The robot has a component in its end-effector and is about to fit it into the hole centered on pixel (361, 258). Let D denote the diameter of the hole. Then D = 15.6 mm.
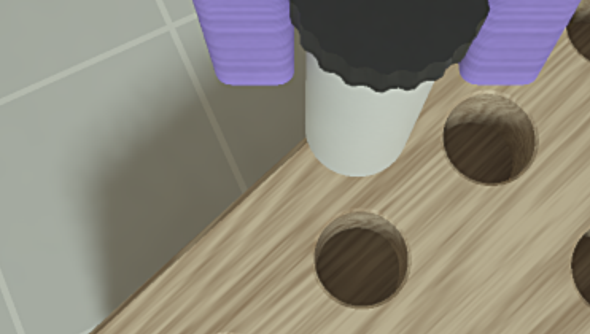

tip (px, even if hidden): [356, 127]
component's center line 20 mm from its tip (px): [366, 83]
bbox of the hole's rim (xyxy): [314, 211, 408, 305]
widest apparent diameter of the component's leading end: 92 px
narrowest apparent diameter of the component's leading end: 89 px
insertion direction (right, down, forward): [0.03, 0.24, 0.97]
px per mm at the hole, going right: 6.1
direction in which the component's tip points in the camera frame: [0.00, 0.26, 0.97]
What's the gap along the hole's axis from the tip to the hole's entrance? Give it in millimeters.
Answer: Can't tell exactly from nearly end-on: about 27 to 44 mm. A side view would settle it.
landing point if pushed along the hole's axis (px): [350, 178]
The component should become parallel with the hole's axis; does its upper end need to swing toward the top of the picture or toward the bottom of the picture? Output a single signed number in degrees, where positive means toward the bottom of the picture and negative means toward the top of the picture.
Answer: +1
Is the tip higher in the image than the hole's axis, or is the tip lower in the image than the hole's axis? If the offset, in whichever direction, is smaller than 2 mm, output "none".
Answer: higher
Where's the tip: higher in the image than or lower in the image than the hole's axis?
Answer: higher
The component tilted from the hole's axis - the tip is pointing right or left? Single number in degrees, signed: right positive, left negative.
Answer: -2
